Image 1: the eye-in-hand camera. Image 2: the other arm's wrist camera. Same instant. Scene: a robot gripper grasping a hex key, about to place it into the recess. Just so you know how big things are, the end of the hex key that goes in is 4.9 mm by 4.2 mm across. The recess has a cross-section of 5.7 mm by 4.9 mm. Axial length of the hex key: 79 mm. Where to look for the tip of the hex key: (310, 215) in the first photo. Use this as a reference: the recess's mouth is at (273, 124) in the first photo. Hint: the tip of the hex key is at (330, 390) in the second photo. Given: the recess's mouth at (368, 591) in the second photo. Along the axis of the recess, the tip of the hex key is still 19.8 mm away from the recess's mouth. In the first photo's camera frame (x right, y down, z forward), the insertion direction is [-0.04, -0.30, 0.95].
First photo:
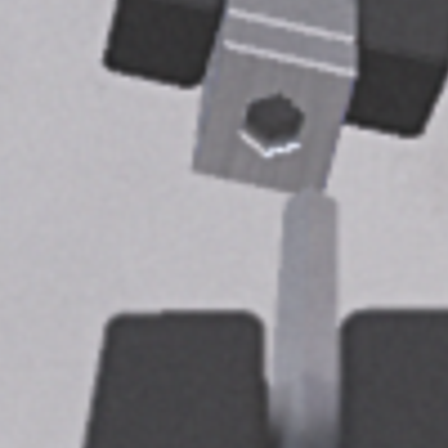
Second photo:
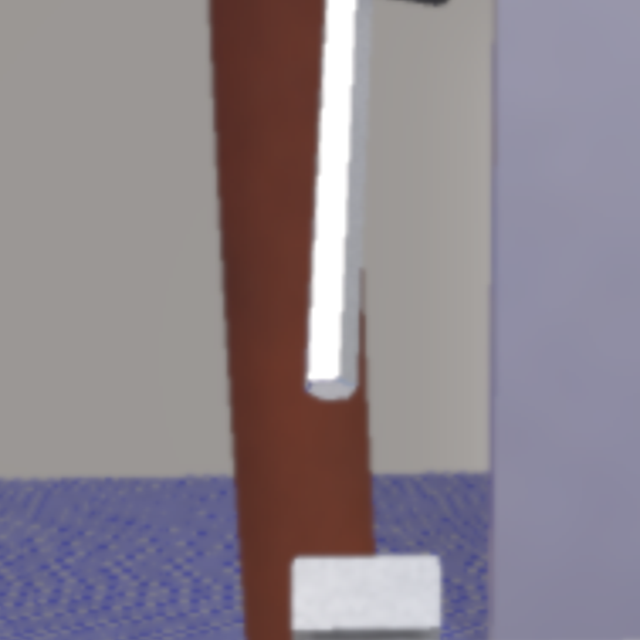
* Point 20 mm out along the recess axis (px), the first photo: (266, 222)
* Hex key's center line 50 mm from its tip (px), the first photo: (303, 426)
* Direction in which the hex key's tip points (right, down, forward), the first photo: [-0.04, -0.13, 0.99]
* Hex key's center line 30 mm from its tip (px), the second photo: (343, 108)
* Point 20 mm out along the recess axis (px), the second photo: (367, 397)
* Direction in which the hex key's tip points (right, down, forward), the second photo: [-0.02, 0.90, -0.44]
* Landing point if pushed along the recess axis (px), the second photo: (328, 584)
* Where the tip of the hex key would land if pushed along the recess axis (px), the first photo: (313, 118)

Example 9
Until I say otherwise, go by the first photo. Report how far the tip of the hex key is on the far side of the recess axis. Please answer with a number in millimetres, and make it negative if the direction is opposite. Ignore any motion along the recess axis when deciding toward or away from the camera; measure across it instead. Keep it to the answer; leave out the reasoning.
-0.7

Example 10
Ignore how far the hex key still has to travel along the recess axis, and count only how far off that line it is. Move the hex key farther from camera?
Yes

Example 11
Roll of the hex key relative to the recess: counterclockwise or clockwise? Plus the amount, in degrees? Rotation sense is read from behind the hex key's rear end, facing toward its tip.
Counterclockwise, 14°

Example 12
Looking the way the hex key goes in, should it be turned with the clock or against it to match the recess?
With it

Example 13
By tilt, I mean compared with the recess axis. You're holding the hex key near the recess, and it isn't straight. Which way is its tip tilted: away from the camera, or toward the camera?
away

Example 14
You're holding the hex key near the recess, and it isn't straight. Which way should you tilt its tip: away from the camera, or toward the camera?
toward

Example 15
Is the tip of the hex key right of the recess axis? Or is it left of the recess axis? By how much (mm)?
Right, 3.5 mm

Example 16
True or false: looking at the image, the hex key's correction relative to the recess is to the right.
False

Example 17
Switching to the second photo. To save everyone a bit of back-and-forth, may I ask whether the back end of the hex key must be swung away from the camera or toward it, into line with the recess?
Away

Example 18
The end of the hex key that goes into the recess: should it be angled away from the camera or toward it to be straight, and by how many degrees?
Toward the camera, 10°

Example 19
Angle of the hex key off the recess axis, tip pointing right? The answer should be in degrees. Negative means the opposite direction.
-2
